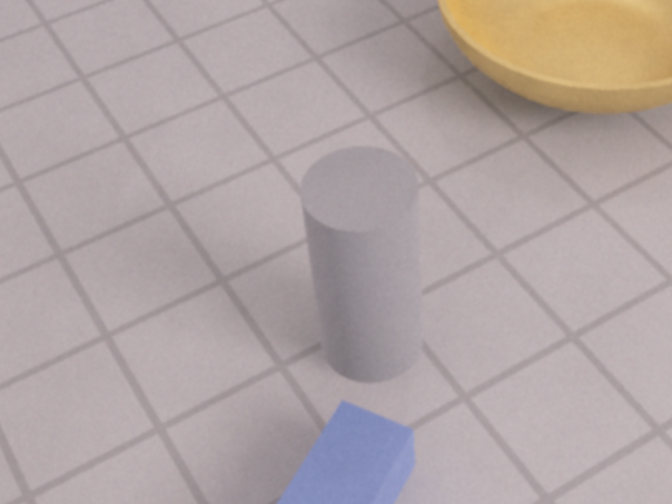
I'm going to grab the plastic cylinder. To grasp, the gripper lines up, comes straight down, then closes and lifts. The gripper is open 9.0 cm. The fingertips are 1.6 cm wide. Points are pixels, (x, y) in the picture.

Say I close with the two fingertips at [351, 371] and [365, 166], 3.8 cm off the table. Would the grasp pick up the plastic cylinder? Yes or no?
Yes
